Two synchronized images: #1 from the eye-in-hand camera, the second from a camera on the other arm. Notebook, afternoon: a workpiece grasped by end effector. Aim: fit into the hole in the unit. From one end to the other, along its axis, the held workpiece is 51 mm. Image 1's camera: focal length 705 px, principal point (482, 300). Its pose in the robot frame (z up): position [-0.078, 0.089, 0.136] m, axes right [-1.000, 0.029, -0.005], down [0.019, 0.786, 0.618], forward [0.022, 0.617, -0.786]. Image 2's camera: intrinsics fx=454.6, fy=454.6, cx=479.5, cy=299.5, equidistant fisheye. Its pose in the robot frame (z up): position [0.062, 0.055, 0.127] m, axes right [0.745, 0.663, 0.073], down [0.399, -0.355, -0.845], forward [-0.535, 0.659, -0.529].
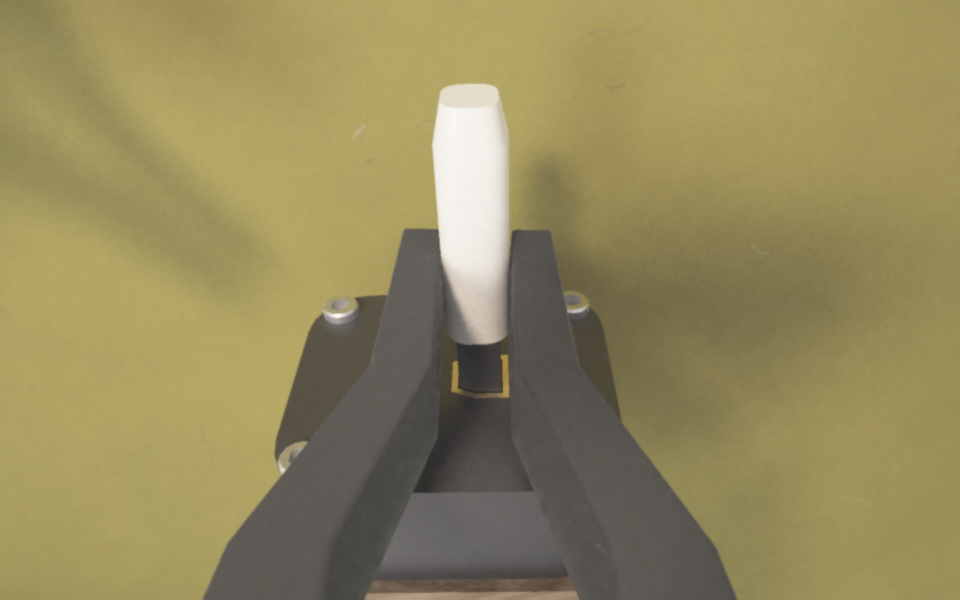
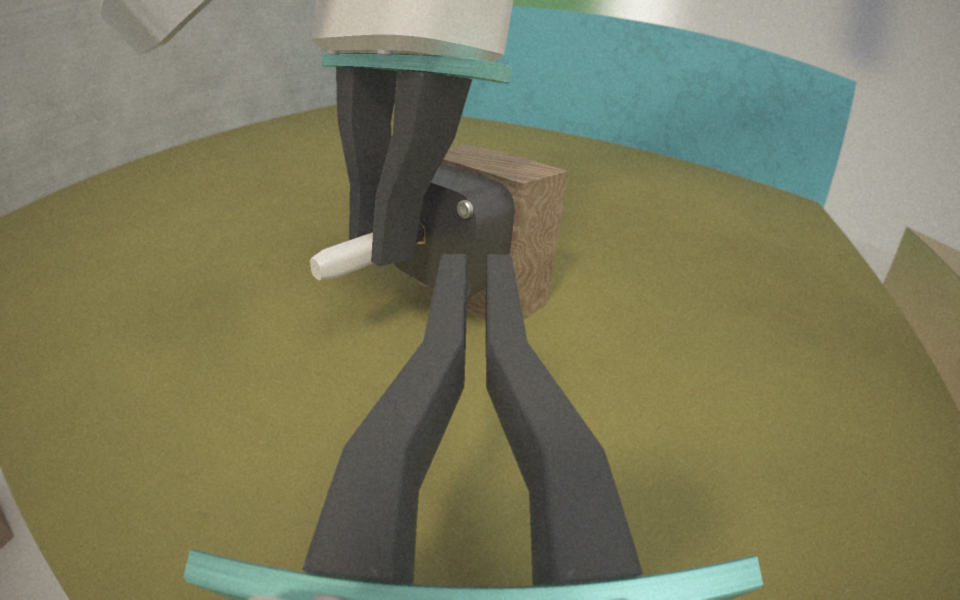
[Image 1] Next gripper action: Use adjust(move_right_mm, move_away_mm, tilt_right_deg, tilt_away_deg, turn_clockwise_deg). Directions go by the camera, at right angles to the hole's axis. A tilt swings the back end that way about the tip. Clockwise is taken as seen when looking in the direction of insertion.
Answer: adjust(0.0, 0.2, 0, 0, 0)

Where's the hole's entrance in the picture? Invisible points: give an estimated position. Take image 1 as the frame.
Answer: (480, 376)

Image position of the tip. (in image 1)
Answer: (480, 376)

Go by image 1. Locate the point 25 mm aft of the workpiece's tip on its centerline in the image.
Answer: (475, 260)

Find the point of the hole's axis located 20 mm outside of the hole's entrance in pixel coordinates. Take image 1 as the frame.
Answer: (476, 285)

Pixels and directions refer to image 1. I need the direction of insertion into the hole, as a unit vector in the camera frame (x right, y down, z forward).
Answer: [0.03, 0.79, 0.62]

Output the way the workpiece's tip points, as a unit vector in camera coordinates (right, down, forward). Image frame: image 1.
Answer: [0.03, 0.79, 0.62]

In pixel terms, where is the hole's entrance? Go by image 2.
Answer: (417, 232)

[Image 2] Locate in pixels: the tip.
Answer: (417, 231)

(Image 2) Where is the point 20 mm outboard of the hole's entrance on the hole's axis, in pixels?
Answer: (381, 245)

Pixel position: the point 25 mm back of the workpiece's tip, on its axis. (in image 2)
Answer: (371, 248)

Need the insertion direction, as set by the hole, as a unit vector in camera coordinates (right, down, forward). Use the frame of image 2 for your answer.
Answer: [0.66, -0.36, 0.66]

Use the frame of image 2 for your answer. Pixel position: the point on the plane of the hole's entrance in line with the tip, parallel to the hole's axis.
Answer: (417, 231)

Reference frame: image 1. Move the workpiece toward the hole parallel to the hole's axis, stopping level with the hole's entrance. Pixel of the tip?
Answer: (480, 376)

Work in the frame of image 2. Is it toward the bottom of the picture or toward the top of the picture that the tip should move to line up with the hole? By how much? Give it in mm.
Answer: 0.2 mm down
